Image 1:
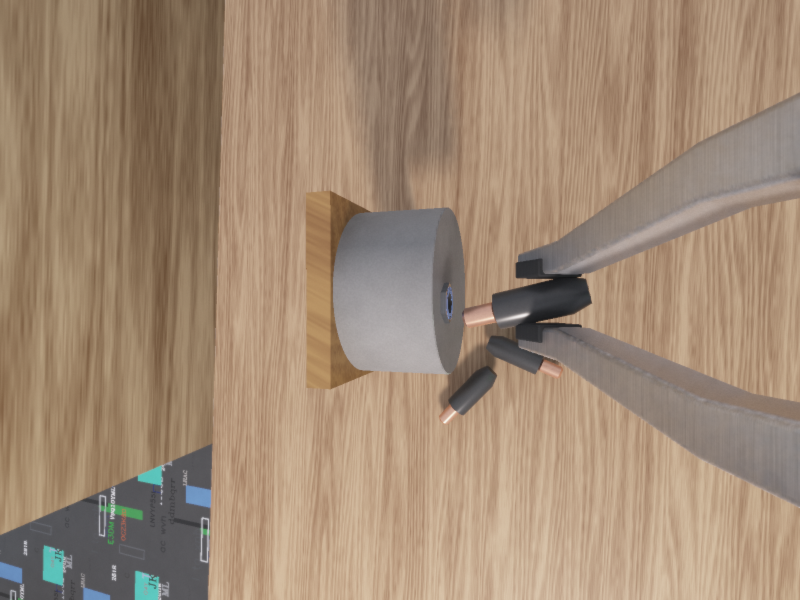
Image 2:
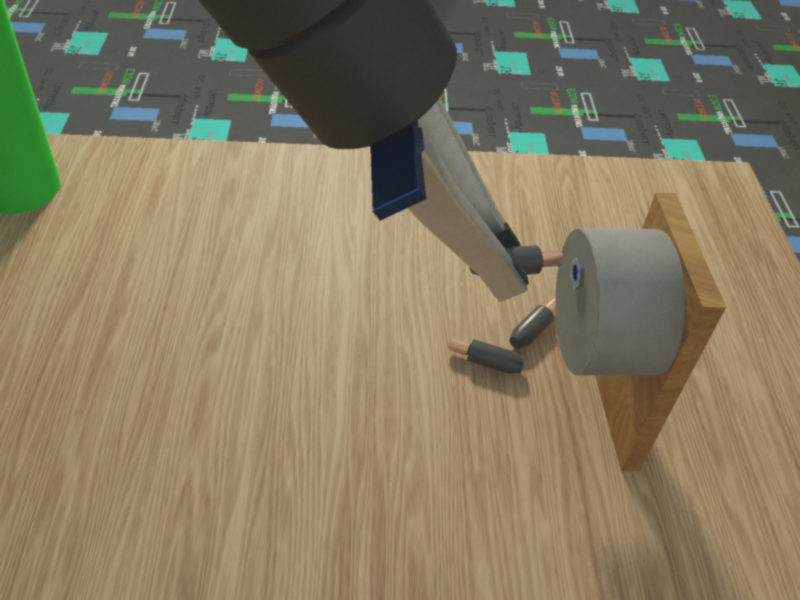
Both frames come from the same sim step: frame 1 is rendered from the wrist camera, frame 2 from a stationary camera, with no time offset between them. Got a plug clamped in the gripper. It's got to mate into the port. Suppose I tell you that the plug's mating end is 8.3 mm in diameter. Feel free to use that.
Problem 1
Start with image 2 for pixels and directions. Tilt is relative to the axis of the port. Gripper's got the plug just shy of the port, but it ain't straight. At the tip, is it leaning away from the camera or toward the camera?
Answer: Away

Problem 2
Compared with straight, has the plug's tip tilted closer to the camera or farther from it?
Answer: Farther from the camera.

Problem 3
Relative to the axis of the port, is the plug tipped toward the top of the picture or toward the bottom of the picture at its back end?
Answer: down

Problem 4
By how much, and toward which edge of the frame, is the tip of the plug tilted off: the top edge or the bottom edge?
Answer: 4.3° toward the top edge
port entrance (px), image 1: (449, 303)
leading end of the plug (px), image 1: (464, 318)
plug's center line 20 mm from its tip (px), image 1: (512, 308)
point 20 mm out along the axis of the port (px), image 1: (497, 302)
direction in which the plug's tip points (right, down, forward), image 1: [-0.89, 0.22, 0.40]
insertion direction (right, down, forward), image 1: [-0.96, 0.00, 0.30]
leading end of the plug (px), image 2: (560, 257)
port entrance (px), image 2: (575, 272)
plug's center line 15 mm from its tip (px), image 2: (534, 259)
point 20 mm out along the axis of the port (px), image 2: (536, 272)
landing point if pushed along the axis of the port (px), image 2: (574, 257)
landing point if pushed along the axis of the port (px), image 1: (447, 318)
